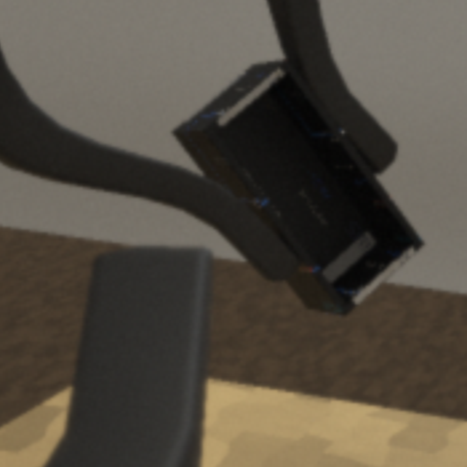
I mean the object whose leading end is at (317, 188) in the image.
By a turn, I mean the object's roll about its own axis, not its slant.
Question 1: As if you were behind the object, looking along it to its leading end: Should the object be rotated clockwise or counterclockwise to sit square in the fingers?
clockwise
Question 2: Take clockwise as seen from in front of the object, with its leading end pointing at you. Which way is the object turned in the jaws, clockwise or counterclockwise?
clockwise
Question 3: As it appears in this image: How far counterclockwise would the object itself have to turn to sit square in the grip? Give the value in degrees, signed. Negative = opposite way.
6.8
